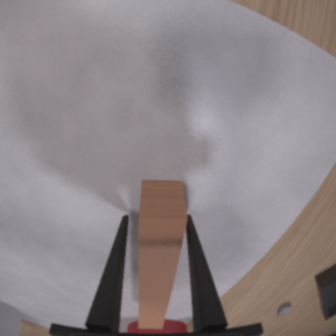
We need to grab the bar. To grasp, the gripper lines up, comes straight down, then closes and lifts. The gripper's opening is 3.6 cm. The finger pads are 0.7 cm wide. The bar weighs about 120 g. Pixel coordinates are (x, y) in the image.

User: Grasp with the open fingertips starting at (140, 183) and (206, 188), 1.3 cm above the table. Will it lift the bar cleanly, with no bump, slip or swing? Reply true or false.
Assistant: false
